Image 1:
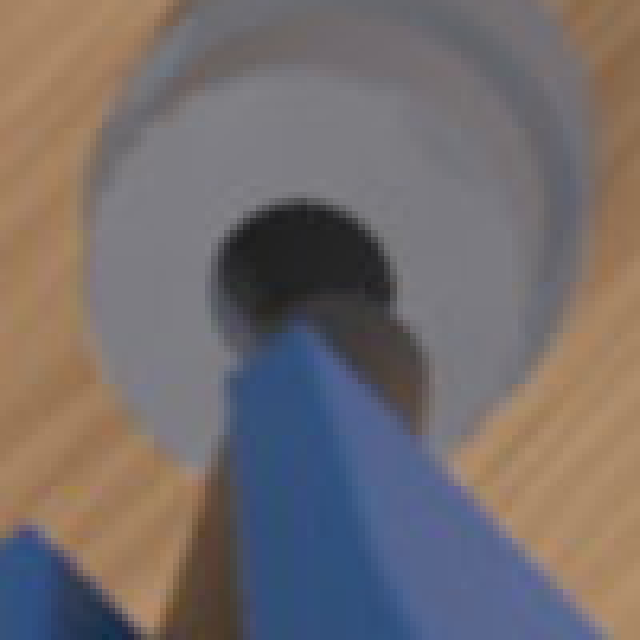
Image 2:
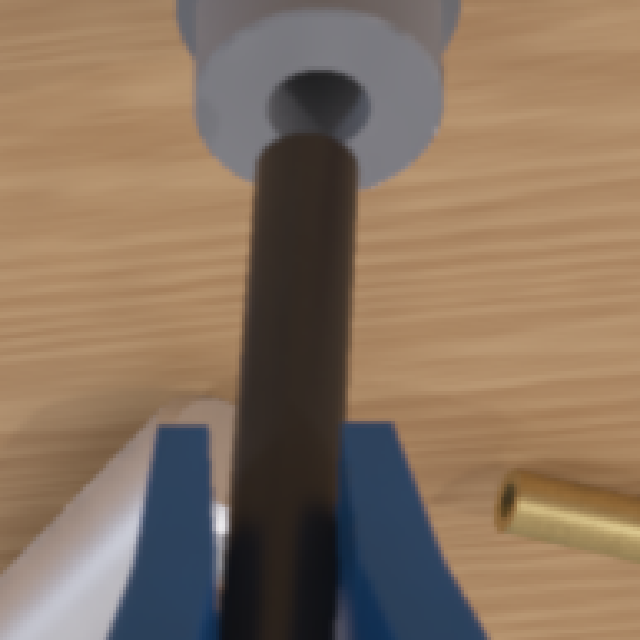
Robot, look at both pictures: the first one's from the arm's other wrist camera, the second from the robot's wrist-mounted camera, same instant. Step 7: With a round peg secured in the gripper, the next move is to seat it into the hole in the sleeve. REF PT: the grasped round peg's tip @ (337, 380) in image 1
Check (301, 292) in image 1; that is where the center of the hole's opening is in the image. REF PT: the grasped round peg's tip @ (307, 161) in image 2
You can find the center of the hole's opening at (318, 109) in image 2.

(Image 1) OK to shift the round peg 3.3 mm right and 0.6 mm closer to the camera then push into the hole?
No. That move goes the wrong way. Swing the round peg's tail end 2 degrees farther from the camera, pivoting on its tip. Shift the round peg 3.3 mm left and 0.6 mm closer to the camera. Then push it straight in.
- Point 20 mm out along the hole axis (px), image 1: (255, 401)
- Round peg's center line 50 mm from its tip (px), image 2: (276, 627)
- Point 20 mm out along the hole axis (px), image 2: (320, 271)
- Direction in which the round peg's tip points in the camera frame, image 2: [0.09, -0.82, 0.56]
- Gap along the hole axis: 10.0 mm
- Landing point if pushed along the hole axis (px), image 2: (307, 83)
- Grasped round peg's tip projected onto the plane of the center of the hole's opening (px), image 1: (357, 326)

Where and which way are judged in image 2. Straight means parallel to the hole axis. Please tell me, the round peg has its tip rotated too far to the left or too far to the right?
Too far to the right.
